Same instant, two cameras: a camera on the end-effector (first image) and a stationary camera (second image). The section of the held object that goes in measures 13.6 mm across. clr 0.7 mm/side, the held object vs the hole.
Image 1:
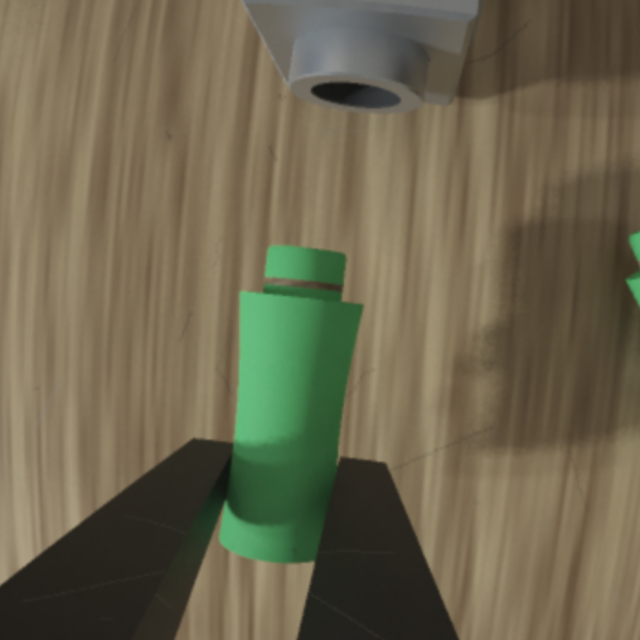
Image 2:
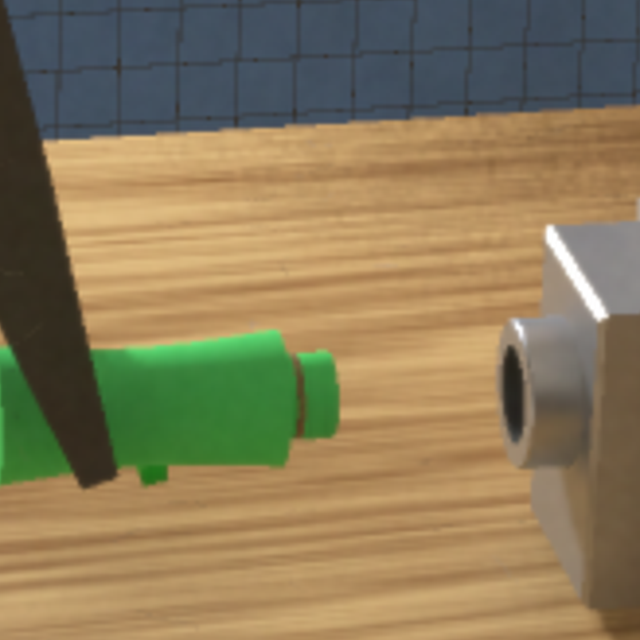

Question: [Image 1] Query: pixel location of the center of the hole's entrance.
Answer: (355, 95)
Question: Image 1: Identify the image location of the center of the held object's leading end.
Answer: (307, 249)
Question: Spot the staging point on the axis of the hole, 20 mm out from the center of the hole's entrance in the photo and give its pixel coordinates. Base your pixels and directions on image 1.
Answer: (340, 206)
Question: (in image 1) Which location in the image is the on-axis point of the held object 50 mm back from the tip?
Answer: (278, 529)
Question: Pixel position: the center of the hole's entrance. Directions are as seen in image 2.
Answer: (513, 394)
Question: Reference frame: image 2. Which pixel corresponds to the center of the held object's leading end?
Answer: (331, 394)
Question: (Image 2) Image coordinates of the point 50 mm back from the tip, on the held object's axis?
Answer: (7, 415)
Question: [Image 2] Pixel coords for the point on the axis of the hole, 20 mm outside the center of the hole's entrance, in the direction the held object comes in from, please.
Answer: (387, 402)
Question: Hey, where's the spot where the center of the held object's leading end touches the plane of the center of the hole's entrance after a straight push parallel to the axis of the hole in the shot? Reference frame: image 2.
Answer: (506, 383)
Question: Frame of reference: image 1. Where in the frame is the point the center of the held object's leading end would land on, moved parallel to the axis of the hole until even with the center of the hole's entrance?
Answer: (328, 93)
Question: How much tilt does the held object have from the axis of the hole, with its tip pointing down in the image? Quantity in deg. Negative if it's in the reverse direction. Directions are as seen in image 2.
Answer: 0
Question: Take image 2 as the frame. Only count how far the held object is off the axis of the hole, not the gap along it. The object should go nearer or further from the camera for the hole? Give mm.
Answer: Nearer, 4.4 mm.
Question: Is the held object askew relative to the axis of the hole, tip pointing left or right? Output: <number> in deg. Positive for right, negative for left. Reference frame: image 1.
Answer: 0
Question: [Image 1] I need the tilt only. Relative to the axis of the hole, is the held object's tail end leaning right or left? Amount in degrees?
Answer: 0°
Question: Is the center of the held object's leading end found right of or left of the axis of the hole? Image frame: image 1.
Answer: Left
